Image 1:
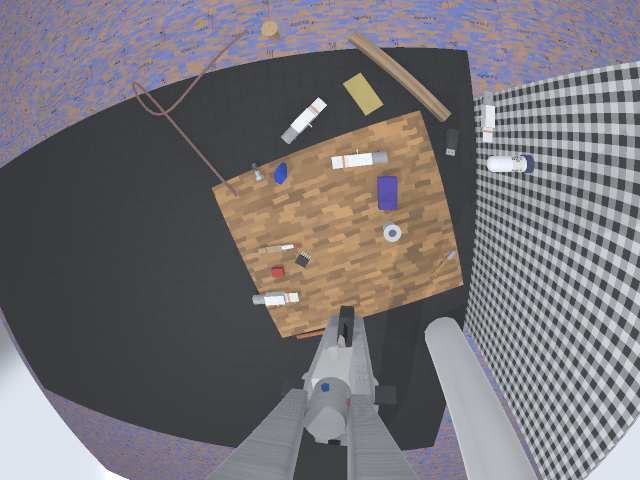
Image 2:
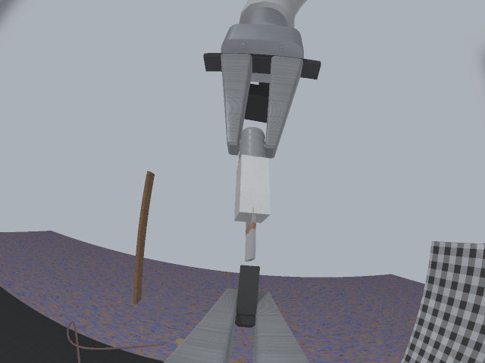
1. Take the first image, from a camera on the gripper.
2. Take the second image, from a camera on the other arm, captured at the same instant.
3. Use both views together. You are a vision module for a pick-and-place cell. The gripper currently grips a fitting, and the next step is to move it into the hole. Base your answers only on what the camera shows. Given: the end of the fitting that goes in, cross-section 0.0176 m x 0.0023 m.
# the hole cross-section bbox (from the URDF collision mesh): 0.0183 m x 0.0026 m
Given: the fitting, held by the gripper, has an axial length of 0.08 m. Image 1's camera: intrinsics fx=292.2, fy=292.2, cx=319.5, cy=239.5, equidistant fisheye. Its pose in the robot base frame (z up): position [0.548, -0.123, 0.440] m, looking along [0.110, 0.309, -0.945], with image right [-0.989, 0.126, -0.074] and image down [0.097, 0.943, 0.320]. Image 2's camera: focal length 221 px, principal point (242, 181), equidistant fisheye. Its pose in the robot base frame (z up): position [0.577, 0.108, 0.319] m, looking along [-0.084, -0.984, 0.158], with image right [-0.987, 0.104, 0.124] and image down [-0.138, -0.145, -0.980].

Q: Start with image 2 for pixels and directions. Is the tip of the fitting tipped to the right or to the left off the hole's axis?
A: Right
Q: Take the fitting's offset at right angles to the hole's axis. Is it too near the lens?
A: Yes
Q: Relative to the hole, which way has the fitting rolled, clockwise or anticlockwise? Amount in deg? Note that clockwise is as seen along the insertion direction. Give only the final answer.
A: Anticlockwise, 12°
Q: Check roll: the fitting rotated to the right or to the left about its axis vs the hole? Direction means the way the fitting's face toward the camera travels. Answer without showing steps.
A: Right
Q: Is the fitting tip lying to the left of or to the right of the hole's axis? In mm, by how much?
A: Left, 0.1 mm
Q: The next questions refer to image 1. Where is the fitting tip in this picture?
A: (343, 346)
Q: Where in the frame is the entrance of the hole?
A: (345, 336)
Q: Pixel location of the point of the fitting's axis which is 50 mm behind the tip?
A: (334, 385)
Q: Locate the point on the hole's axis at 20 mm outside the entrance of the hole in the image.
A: (344, 348)
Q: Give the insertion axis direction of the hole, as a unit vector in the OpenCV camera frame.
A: [0.11, -0.02, 0.99]
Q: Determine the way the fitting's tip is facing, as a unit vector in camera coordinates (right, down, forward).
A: [0.16, -0.02, 0.99]
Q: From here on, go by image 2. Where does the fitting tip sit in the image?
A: (250, 260)
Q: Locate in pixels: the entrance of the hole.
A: (250, 267)
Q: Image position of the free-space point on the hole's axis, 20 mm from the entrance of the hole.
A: (252, 232)
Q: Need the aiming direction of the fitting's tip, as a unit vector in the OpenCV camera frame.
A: [-0.03, 0.89, -0.45]
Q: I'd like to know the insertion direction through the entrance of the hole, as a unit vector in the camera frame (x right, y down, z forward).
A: [-0.09, 0.89, -0.45]
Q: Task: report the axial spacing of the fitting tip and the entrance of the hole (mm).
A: 3.5 mm
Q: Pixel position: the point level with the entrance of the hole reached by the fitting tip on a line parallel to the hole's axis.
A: (249, 266)
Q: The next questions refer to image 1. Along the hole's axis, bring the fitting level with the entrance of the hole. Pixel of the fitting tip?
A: (344, 344)
